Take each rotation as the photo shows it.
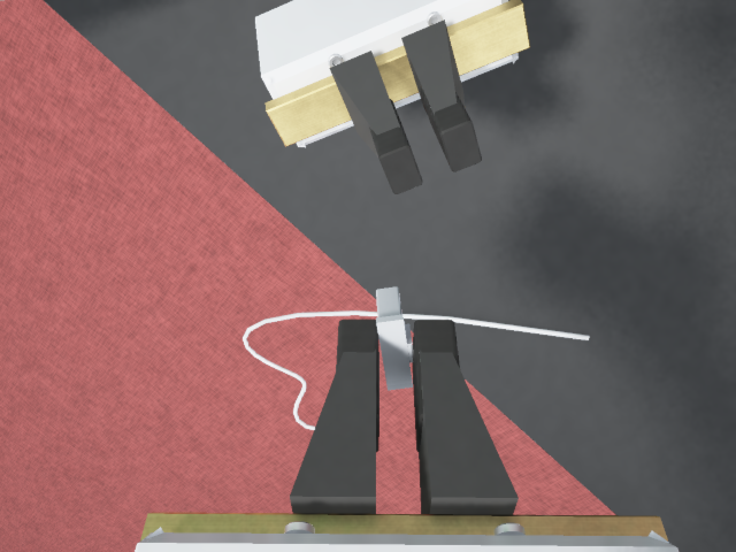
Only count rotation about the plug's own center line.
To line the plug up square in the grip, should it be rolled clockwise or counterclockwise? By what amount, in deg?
Clockwise, 8 degrees
